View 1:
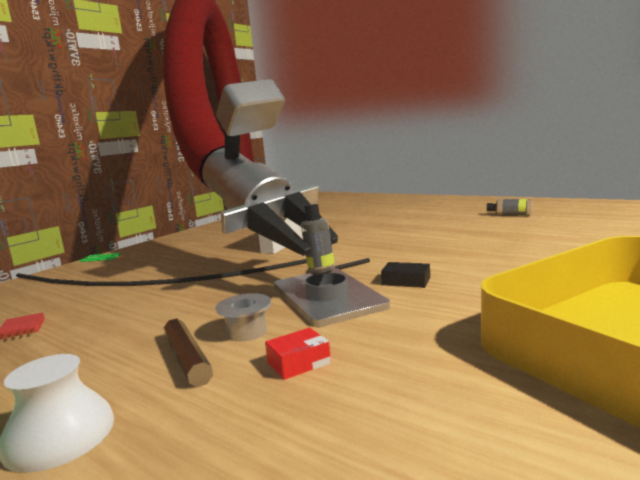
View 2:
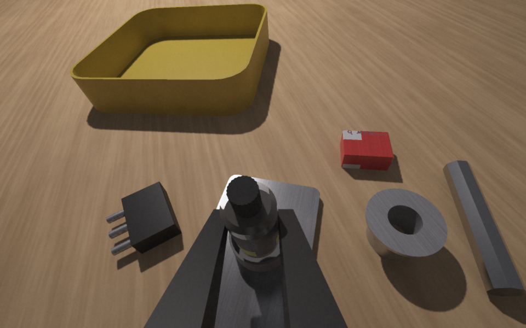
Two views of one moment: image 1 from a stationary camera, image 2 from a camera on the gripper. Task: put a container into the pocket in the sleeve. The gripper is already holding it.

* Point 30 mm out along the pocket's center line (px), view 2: x=253, y=204
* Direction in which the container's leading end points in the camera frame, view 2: [0.08, 0.53, 0.84]
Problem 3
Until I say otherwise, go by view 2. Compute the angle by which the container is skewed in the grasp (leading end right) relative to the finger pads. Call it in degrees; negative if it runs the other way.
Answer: 5
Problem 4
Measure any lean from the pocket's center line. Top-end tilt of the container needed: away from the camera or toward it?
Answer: The top end needs tilting 7° away from the camera.
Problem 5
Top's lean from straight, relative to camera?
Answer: 7° toward the camera.
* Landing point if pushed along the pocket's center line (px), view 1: x=322, y=278
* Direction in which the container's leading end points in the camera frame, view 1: [0.16, 0.98, 0.15]
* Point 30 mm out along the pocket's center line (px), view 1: x=323, y=243
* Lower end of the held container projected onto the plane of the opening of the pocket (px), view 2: x=259, y=240
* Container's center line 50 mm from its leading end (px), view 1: x=312, y=210
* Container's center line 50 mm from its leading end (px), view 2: x=244, y=195
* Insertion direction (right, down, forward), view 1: [0.08, 0.96, 0.25]
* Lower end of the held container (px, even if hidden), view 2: x=258, y=236
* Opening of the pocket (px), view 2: x=259, y=232
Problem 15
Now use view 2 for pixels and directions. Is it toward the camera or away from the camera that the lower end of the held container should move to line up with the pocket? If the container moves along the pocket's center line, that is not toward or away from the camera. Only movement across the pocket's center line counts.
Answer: Away
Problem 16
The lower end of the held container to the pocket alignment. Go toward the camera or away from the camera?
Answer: Away
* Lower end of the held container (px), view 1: x=322, y=271
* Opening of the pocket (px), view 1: x=326, y=279
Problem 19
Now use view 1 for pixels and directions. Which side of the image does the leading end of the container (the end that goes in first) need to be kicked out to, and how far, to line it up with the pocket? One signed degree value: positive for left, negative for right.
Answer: 4°
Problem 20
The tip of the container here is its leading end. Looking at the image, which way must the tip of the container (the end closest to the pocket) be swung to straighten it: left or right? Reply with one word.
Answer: left
